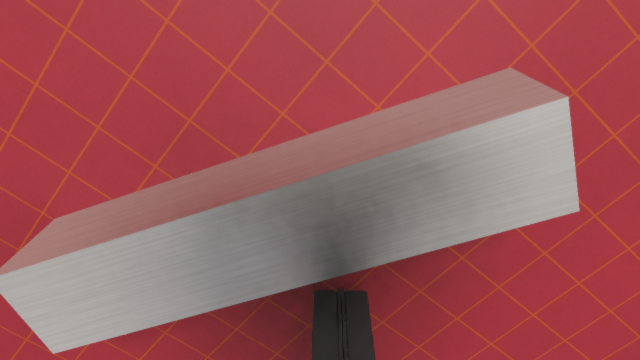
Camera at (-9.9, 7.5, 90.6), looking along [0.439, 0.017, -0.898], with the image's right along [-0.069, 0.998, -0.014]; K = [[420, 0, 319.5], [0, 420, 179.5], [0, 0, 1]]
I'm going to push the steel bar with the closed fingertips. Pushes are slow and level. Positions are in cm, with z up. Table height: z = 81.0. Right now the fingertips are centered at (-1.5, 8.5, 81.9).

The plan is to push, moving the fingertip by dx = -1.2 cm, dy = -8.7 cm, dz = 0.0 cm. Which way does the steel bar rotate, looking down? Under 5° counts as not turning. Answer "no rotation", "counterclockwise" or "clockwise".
clockwise

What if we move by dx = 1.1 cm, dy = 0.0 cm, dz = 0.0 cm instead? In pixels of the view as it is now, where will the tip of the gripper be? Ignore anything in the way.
(336, 342)

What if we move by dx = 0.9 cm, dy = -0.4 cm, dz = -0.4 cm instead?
(324, 324)
